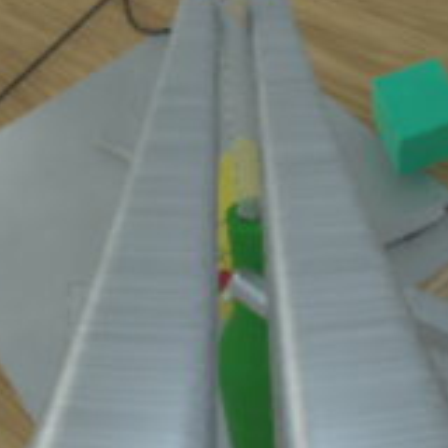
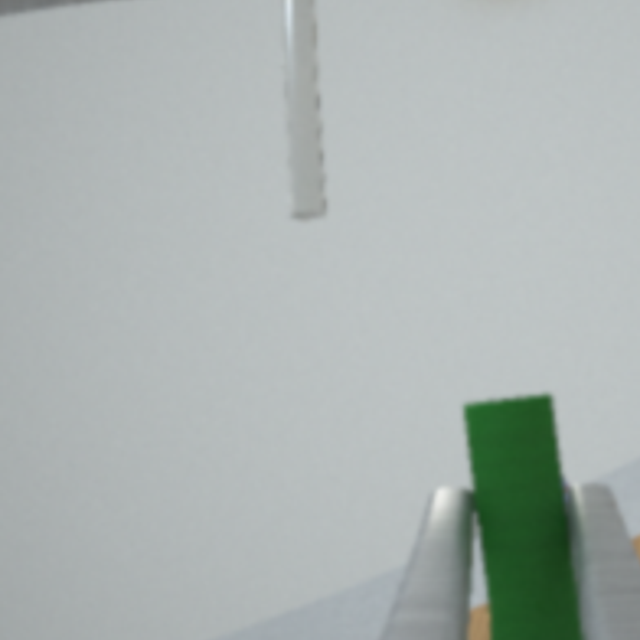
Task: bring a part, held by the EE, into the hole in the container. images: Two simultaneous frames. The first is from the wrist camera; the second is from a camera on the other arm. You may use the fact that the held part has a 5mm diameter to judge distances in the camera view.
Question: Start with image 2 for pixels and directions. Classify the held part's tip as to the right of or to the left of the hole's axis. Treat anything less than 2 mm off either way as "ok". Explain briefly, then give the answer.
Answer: Leading end at (308, 215), hole at (507, 398)
Gap along the axis ≈ 27.3 mm
Pushed straight in, it lands at (327, 420)
Its miss has a component of 181.2 px left
Scale that way ≈ 7.24 px/mm
Offset = 181.2 / 7.24 = 25.0 mm
So: Left
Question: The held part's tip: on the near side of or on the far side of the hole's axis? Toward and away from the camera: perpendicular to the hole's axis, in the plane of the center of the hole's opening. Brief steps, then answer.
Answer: Image 2: leading end at (308, 215), hole at (507, 398)
Image 1: leading end at (251, 211), hole at (251, 213)
Let g be the gap along the axis, d the offset away from image 2's camera, and s the offset to the right in image 2
s ≈ -25.0 mm
In image 2 it looks 27.1 mm out along the axis: 1.0 g + 0.02 d = 27.1
In image 1 it looks -0.1 mm across the axis (right is positive): -0.9 d + 0.43 s = -0.1
Solving: g = 27.3 mm, d = -11.8 mm
So: Near side
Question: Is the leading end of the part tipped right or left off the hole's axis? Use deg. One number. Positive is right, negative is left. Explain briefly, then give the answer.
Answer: Leading end at (308, 215)
30 mm back along its center line: (298, 15)
If it were straight, that would be at (299, 15)
The difference has a component of 0.2 px left
At about 6.8 px/mm, that's 0.2 / 6.8 = 0.0 mm
Its back end leans asin(0.0 / 30) = 0° that way
So: 0
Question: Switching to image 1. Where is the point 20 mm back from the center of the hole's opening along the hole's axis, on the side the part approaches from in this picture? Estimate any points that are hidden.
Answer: (246, 153)
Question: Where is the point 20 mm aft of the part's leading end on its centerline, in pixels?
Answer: (244, 133)
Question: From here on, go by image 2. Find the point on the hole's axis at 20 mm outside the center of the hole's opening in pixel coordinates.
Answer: (491, 264)
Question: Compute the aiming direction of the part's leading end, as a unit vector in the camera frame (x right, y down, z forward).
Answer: [0.12, 0.98, -0.15]
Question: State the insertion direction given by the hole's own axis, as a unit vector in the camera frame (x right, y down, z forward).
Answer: [0.12, 0.98, -0.15]
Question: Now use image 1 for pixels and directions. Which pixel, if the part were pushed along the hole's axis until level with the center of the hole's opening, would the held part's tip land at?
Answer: (259, 295)
